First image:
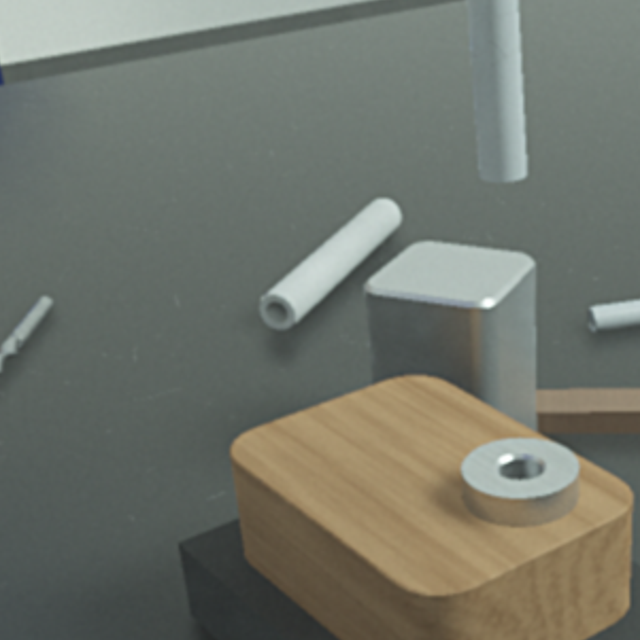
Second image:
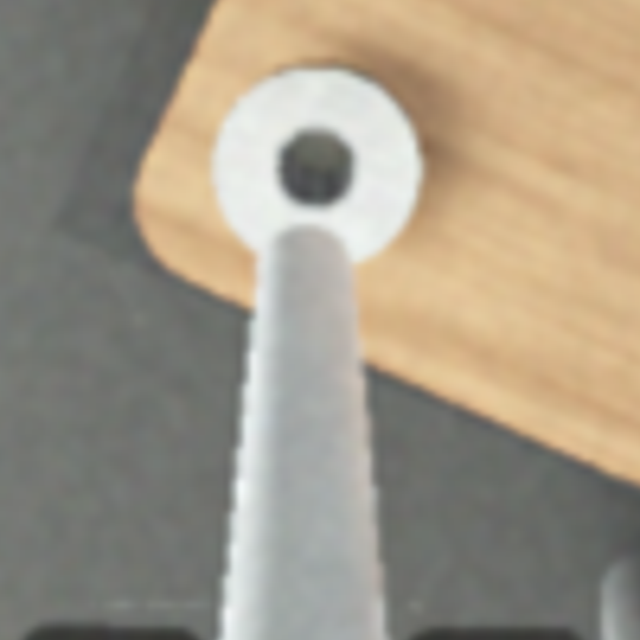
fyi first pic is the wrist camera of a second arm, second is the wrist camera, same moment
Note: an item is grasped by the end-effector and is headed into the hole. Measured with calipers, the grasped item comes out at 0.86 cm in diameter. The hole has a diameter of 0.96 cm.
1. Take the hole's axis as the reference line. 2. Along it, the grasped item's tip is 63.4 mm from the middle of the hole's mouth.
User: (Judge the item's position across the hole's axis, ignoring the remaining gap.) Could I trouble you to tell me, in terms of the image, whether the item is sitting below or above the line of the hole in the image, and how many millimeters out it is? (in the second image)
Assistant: Above, 3 mm
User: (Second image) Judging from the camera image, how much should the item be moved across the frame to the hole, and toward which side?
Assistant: 1 mm toward the left
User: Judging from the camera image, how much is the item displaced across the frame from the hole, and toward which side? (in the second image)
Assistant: 1 mm toward the right
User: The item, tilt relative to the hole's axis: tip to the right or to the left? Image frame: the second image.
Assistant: left
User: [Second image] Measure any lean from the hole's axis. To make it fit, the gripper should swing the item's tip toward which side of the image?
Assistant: Right
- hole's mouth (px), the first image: [520, 466]
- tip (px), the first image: [503, 174]
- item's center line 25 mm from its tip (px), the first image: [494, 33]
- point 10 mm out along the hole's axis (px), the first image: [519, 424]
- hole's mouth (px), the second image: [316, 170]
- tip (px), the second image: [306, 269]
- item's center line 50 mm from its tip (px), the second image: [305, 421]
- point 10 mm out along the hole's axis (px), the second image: [313, 186]
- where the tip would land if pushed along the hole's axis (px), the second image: [325, 147]
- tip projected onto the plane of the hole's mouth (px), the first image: [510, 472]
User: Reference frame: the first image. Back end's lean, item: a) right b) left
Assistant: b
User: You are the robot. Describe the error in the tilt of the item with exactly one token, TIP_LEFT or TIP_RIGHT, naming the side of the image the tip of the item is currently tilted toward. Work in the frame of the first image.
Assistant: TIP_RIGHT
